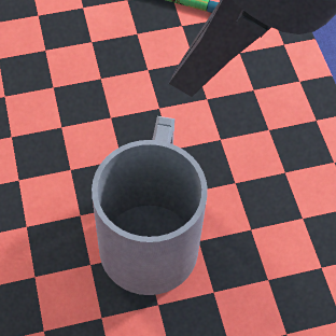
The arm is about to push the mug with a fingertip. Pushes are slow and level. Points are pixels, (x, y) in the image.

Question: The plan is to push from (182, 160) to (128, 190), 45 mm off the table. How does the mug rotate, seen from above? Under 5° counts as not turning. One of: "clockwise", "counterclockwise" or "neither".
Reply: counterclockwise

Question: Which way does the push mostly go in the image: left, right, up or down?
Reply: left
